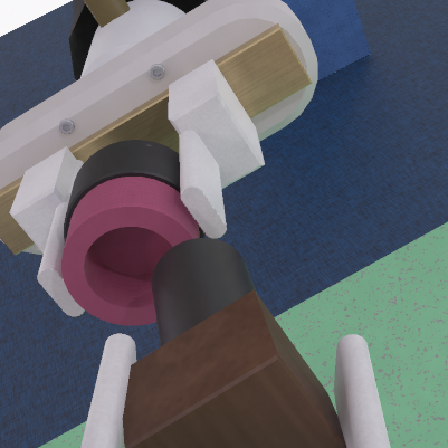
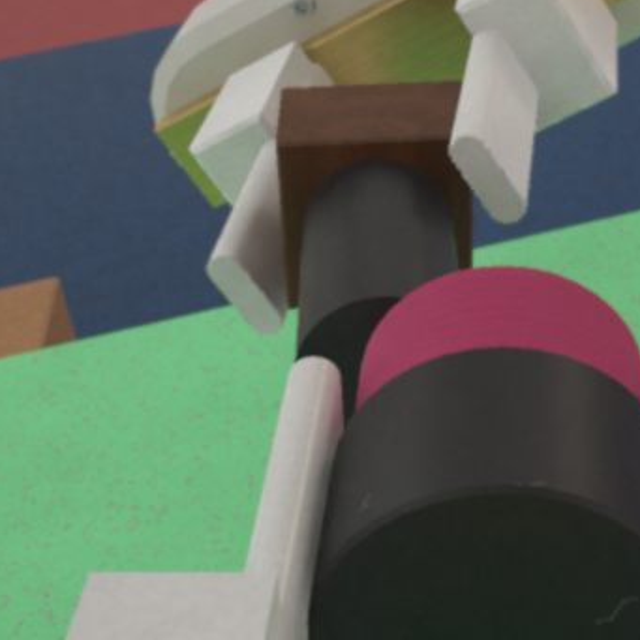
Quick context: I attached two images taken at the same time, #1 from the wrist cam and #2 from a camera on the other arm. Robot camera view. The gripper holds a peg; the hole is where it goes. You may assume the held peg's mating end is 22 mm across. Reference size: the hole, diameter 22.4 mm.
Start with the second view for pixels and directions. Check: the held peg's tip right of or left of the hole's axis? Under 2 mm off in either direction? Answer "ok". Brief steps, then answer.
Tip at (383,372), hole at (502,385)
Gap along the axis ≈ 10.6 mm
Pushed straight in, it lands at (376,427)
Its miss has a component of 123.5 px left
Scale that way ≈ 8.6 px/mm
Offset = 123.5 / 8.6 = 14.4 mm
=> Left
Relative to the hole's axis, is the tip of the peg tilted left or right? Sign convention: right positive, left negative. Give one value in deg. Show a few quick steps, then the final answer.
Tip at (383,372)
50 mm back along its center line: (376,183)
If it were straight, that would be at (408,175)
The difference has a component of 31.6 px left
At about 6.37 px/mm, that's 31.6 / 6.37 = 5.0 mm
Its back end leans asin(5.0 / 50) = 6° that way, so its tip points right
=> 6
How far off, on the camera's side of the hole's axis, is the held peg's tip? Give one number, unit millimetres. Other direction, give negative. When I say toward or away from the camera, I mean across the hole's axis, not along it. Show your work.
The second view: tip at (383,372), hole at (502,385)
The first view: tip at (200,281), hole at (131,268)
Let g be the gap along the axis, d the offset away from the second view's camera, and s the offset to the right in the second view
s ≈ -14.4 mm
In the second view it looks 1.7 mm out along the axis: 0.61 g - 0.79 d - 0.06 s = 1.7
In the first view it looks 1.8 mm out along the axis: 0.52 g + 0.64 d + 0.57 s = 1.8
Solving: g = 10.5 mm, d = 7.1 mm
=> -7.1
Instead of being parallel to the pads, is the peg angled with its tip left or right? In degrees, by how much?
Right, 10 deg
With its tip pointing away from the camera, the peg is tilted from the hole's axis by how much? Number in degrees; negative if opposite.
-2
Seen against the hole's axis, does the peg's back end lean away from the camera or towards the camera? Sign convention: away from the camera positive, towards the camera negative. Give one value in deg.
2
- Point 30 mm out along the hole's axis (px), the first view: (125,344)
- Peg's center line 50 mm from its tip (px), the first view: (239,428)
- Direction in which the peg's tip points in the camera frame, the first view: [-0.18, -0.41, 0.90]
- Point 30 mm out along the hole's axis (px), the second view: (502,246)
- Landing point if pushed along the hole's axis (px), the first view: (198,257)
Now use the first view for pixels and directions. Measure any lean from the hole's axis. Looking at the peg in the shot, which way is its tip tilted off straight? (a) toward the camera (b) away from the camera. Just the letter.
b
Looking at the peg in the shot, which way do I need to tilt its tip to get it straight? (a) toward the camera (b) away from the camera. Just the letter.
a
